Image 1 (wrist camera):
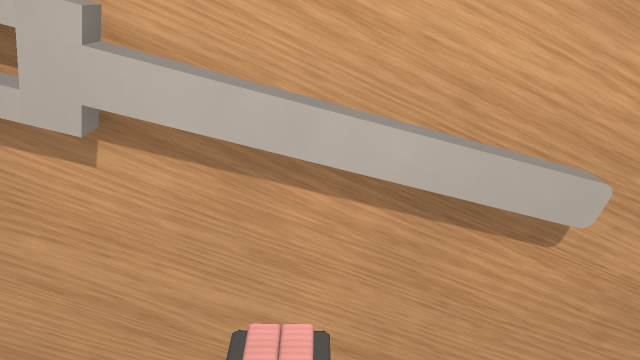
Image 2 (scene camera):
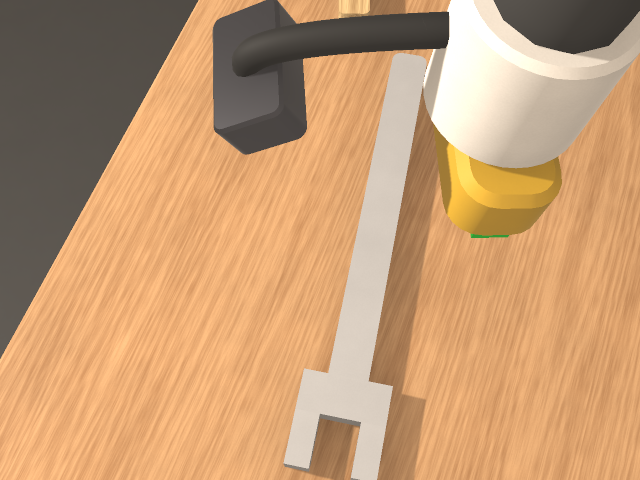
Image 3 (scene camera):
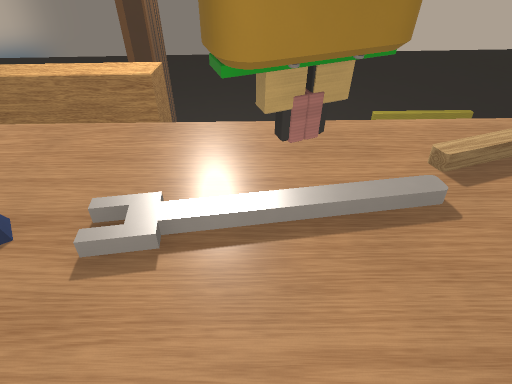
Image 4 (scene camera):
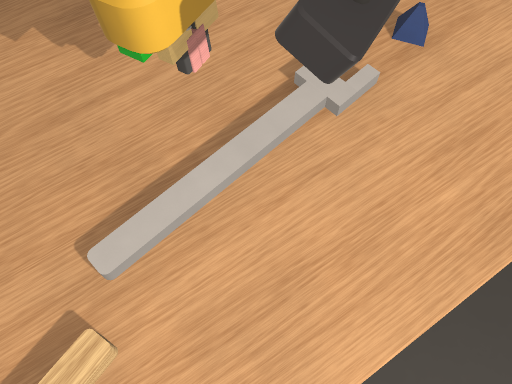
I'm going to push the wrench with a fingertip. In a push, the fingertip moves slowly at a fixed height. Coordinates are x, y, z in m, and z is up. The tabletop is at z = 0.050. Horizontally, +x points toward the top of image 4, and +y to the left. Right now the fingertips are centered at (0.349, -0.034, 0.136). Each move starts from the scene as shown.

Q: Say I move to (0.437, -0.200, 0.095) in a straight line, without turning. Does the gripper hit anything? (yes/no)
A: no

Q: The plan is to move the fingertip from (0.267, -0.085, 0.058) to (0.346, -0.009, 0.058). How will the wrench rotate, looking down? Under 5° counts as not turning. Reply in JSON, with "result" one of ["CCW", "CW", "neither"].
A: {"result": "CW"}

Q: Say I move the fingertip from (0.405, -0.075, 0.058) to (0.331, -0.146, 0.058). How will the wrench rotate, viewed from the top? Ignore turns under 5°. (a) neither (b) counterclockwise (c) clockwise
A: c

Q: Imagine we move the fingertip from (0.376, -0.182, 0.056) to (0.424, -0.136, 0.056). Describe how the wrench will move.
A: It slides, and turns counterclockwise by about 20° (seen from above).

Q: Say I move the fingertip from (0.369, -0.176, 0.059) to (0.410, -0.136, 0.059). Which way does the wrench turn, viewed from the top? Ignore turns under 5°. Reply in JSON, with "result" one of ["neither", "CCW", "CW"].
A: {"result": "CCW"}

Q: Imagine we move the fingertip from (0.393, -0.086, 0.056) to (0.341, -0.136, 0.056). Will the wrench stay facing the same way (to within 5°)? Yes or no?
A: No

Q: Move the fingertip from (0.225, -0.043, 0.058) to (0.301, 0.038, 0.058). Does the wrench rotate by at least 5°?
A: Yes

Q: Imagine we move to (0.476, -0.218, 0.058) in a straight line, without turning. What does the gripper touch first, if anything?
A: The pyramid

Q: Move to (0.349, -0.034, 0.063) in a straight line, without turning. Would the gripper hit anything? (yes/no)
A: no
